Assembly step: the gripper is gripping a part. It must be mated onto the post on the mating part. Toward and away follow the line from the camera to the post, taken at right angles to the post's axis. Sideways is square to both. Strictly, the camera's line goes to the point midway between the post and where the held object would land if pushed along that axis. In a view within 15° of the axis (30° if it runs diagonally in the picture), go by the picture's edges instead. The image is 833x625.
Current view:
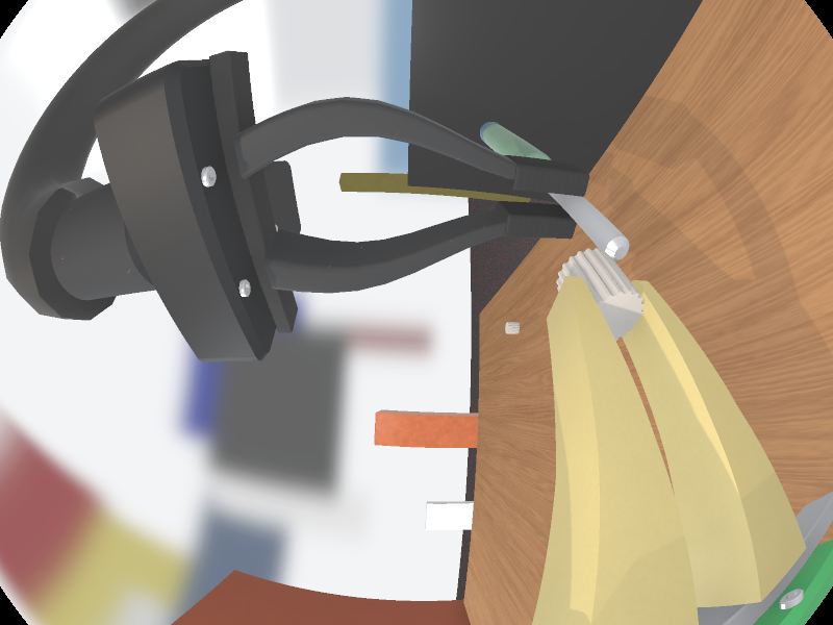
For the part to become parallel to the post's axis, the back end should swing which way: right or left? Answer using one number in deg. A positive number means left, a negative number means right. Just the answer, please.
0
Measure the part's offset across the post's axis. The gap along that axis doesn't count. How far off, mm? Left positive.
11 mm
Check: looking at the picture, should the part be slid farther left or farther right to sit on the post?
Farther right
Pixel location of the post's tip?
[620, 253]
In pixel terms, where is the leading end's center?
[585, 275]
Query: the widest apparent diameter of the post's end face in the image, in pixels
15 px
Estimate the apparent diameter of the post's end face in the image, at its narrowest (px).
11 px
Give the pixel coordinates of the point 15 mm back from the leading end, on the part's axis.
[610, 315]
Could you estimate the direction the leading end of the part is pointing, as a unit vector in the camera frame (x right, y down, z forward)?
[-0.01, -0.68, 0.73]
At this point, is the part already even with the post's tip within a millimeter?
Yes
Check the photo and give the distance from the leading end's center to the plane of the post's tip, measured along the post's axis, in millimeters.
0 mm
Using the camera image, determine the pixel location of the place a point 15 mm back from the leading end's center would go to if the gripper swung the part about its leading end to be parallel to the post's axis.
[611, 315]
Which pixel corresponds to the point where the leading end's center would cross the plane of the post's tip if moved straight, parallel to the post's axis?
[585, 275]
